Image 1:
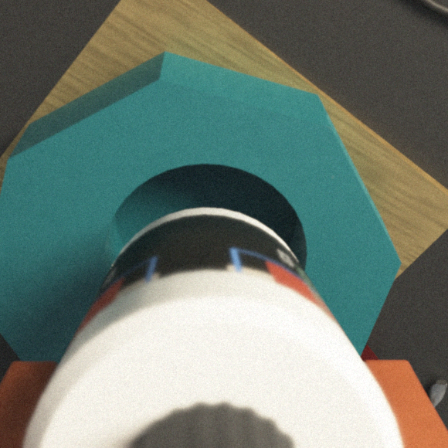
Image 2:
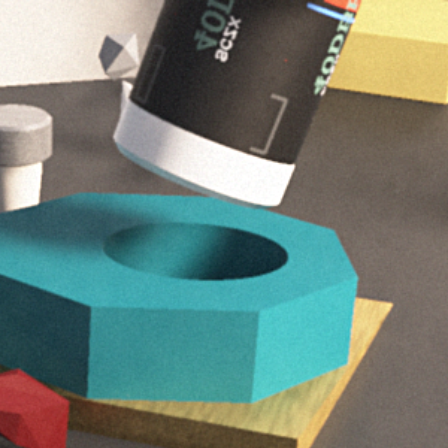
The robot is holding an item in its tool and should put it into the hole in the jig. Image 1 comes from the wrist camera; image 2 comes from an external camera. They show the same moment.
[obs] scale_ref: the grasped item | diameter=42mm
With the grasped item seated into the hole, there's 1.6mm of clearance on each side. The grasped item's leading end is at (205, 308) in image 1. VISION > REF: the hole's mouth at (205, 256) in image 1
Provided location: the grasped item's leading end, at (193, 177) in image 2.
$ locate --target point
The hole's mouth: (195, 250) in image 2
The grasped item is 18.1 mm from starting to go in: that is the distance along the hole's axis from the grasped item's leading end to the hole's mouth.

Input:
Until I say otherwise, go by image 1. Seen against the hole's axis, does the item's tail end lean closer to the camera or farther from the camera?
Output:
Closer

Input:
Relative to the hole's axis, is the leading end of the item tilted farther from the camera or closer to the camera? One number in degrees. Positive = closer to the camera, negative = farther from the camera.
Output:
-19

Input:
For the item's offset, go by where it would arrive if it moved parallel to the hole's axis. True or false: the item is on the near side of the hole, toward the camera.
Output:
False

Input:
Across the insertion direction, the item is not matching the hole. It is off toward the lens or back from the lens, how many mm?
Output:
Back from the lens, 2 mm.

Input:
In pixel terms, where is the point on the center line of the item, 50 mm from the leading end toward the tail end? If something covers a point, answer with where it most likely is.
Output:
(209, 399)

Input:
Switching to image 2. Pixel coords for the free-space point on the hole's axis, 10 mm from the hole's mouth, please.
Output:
(198, 210)

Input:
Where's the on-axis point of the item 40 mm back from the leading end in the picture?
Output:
(257, 12)

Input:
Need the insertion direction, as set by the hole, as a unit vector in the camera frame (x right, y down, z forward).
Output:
[-0.05, 0.89, 0.45]

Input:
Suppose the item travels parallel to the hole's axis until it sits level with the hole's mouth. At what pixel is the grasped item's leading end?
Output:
(188, 250)

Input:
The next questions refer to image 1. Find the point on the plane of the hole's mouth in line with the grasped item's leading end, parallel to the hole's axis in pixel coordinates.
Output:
(206, 263)
